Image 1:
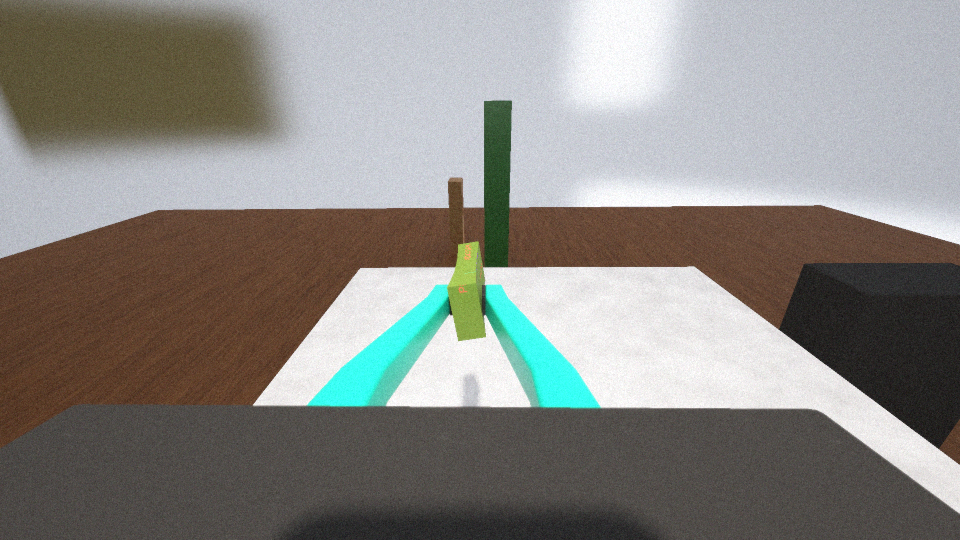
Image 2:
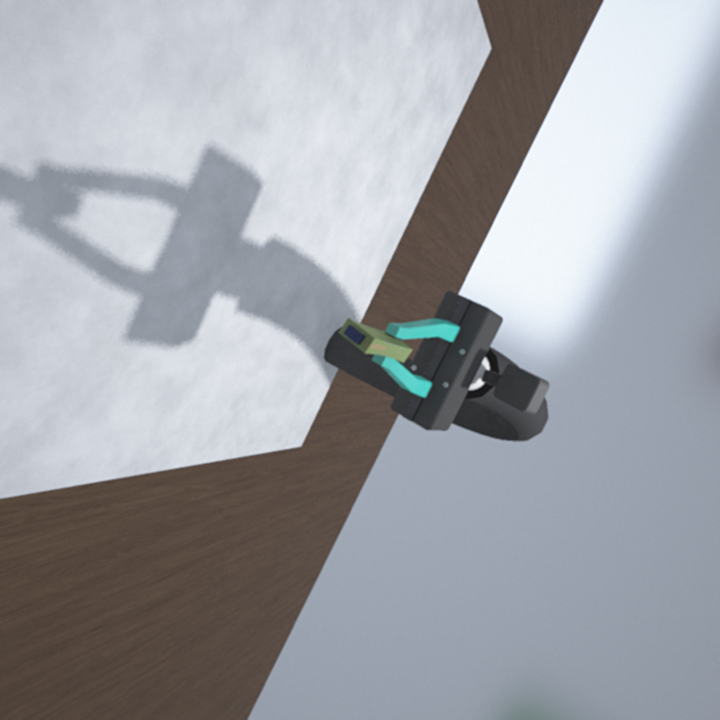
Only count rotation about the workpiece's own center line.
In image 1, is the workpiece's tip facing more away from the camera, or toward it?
Away
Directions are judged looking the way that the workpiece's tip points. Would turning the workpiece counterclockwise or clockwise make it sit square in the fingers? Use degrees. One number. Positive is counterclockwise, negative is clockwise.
-9
